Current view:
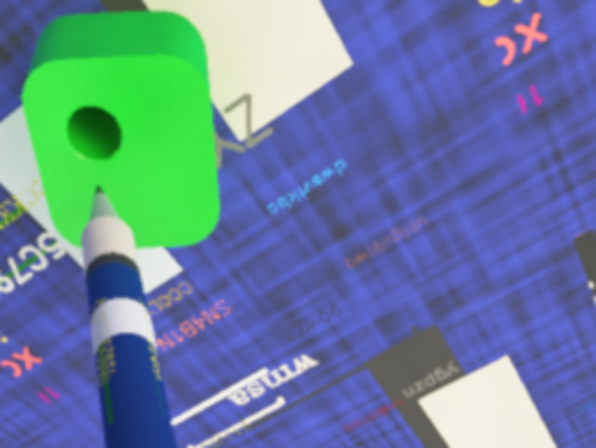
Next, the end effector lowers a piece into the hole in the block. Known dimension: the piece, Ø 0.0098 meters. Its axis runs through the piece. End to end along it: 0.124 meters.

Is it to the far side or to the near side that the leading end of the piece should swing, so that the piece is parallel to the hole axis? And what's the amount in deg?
4° to the near side
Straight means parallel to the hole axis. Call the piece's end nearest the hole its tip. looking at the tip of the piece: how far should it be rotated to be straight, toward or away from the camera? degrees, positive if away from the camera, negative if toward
-4°
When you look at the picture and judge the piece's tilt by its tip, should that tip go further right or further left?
The tip should go further right.
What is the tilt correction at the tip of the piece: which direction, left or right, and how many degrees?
Right, 7°
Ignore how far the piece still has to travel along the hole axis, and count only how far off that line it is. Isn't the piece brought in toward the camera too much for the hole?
No
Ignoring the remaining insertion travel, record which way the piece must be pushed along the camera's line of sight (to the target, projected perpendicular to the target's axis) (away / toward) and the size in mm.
Toward, 9.3 mm
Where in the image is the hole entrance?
(93, 134)
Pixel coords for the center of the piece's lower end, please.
(98, 187)
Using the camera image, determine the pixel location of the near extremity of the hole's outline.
(97, 107)
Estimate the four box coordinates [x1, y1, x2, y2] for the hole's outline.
[66, 106, 121, 160]
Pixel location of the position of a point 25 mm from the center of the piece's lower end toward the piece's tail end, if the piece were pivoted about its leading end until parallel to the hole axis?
(90, 252)
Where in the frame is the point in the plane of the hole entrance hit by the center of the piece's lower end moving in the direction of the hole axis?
(99, 179)
